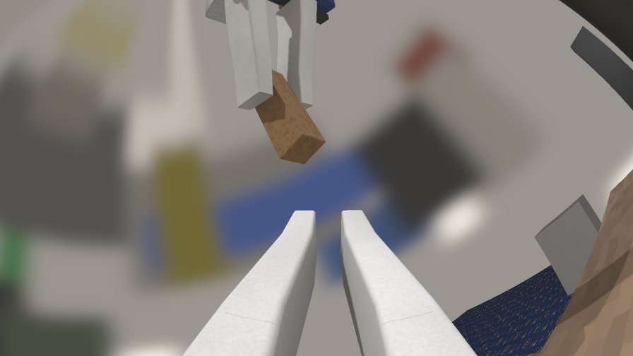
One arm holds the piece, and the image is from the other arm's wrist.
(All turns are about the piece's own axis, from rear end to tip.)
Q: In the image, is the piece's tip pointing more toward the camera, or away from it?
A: toward
